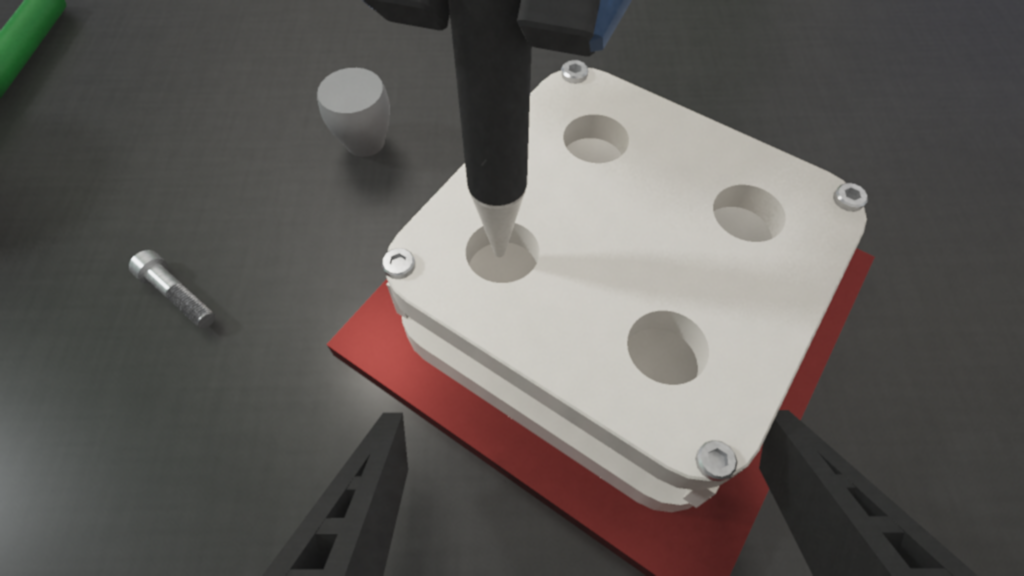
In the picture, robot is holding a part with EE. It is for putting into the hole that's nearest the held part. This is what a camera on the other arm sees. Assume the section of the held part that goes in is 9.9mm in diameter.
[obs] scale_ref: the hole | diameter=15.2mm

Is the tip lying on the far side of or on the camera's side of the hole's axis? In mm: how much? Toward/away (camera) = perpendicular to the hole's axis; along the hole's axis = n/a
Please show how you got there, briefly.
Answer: Tip at (499, 253), hole at (502, 251)
Gap along the axis ≈ 1.9 mm
Pushed straight in, it lands at (499, 258)
Its miss has a component of 7.2 px towards the camera
Scale that way ≈ 4.13 px/mm
Offset = 7.2 / 4.13 = 1.7 mm
=> Camera's side, 1.7 mm
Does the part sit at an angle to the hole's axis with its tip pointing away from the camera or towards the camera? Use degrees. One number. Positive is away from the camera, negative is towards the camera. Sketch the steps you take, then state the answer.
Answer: If it were straight, the part would be seen about 33° from end-on
It's seen about 33° from end-on
Its top leans 33 - 33 = 0°
=> 0
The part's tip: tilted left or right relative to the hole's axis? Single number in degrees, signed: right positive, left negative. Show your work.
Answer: Tip at (499, 253)
50 mm back along its center line: (492, 42)
If it were straight, that would be at (492, 42)
The difference has a component of 0.1 px right
At about 7.71 px/mm, that's 0.1 / 7.71 = 0.0 mm
Its top leans asin(0.0 / 50) = 0° that way
=> 0
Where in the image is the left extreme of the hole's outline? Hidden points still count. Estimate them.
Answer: (465, 252)
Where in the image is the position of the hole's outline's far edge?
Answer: (501, 221)
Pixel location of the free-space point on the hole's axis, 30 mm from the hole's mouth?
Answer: (499, 149)
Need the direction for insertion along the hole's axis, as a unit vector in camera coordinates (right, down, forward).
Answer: [0.00, 0.51, 0.86]
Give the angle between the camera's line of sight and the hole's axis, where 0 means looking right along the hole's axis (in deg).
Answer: 33°
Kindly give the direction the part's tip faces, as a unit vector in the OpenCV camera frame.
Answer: [0.00, 0.51, 0.86]
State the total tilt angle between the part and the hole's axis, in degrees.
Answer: 0°
